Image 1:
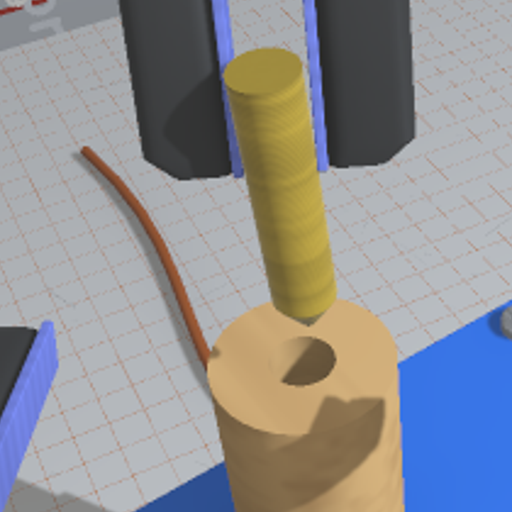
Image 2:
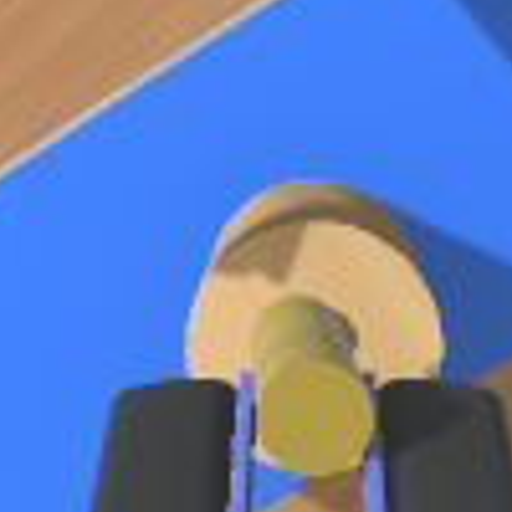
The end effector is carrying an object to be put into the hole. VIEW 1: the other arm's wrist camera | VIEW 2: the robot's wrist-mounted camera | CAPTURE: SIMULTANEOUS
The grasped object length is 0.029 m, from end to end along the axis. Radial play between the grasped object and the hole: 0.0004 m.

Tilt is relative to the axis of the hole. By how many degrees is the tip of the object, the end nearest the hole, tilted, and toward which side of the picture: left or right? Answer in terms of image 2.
2.6° to the left
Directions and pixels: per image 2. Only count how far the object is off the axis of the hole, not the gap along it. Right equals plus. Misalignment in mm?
-1 mm
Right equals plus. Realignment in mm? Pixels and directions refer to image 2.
1 mm
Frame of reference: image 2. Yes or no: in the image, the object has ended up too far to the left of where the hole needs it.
Yes
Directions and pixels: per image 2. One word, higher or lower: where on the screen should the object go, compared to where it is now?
lower
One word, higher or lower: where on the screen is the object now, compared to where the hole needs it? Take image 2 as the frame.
higher
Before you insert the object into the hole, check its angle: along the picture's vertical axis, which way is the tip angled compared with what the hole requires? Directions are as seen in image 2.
Down
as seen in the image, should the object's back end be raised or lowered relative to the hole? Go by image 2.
it should be lowered.
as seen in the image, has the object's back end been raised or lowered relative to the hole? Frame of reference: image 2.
it's been raised.
